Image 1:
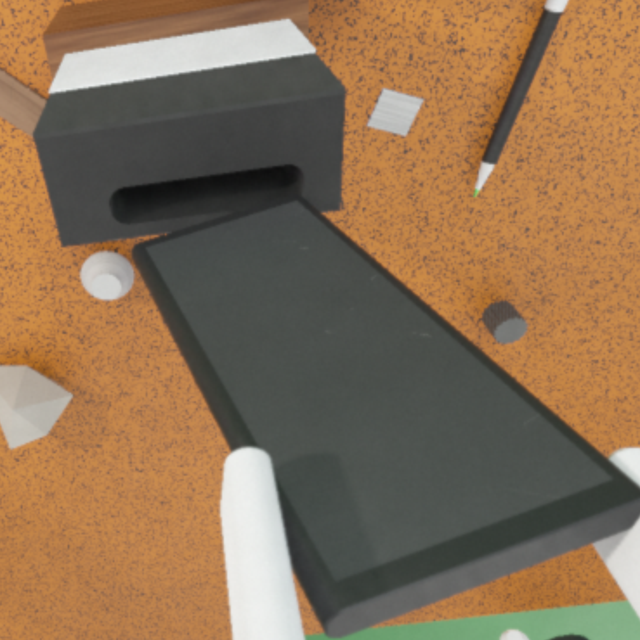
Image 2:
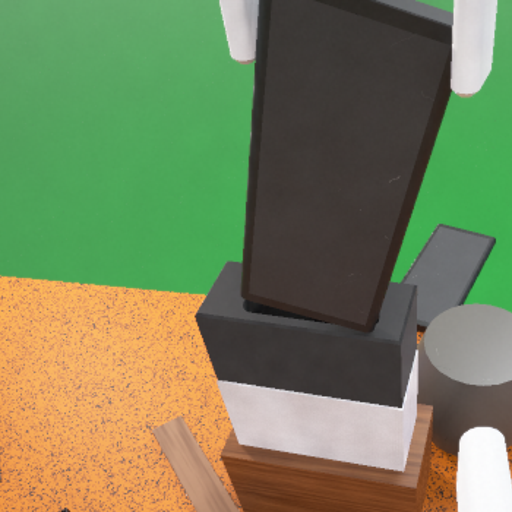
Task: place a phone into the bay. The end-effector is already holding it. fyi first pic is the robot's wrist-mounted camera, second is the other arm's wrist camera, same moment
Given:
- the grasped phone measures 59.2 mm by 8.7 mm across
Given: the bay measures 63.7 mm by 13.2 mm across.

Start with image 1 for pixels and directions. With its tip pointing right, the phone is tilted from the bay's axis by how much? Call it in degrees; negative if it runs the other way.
-14.7

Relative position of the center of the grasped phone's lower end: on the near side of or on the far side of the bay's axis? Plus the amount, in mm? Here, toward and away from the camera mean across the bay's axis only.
8.5 mm to the far side

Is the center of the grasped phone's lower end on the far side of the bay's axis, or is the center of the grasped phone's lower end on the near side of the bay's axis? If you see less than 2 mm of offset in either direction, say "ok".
far side

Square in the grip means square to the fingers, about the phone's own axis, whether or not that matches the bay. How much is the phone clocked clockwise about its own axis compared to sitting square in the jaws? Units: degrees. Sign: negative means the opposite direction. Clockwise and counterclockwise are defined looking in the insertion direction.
-11.4

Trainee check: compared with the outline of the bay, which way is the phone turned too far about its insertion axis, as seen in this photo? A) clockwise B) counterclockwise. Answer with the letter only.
B

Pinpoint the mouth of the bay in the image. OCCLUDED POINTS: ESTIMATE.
(206, 195)

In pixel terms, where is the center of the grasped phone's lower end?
(218, 229)

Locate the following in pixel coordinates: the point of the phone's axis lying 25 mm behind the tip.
(247, 264)

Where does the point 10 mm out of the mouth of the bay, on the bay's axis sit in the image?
(208, 208)

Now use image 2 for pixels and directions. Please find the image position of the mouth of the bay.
(310, 310)

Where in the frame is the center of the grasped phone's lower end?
(308, 309)

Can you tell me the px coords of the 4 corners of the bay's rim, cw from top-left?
(249, 291), (382, 309), (375, 329), (239, 311)

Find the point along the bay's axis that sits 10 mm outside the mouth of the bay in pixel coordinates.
(308, 293)

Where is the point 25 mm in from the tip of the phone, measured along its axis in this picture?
(316, 269)

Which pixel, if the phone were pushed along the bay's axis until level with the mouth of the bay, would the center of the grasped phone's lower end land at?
(311, 323)

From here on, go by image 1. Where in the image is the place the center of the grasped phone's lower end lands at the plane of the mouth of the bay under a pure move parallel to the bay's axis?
(216, 217)
